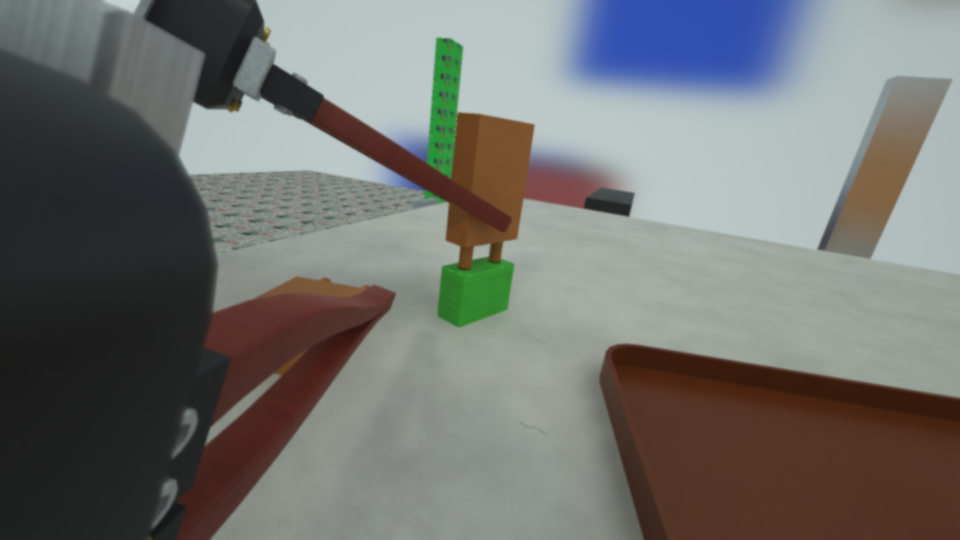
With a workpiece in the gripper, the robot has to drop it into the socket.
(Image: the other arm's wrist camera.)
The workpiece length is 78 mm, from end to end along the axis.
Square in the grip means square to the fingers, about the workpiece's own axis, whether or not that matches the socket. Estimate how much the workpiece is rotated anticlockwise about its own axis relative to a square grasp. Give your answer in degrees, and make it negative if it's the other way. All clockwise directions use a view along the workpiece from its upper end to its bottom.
+20
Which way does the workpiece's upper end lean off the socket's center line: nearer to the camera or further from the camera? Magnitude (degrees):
0°
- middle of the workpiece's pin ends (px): (480, 264)
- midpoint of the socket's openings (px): (479, 264)
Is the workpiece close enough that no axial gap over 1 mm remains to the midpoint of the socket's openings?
yes
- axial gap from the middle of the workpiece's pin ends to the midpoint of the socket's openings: 0.5 mm
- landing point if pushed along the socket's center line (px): (480, 264)
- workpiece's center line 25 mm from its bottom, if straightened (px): (485, 221)
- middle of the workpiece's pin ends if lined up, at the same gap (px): (480, 263)
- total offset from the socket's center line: 0.1 mm
